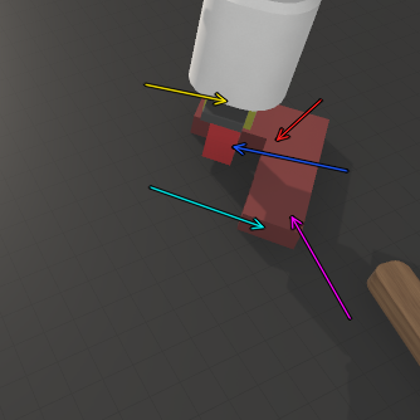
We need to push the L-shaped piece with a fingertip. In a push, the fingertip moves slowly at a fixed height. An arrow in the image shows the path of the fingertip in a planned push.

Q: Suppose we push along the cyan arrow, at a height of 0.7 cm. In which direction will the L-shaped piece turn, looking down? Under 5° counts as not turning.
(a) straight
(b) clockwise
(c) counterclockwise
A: c
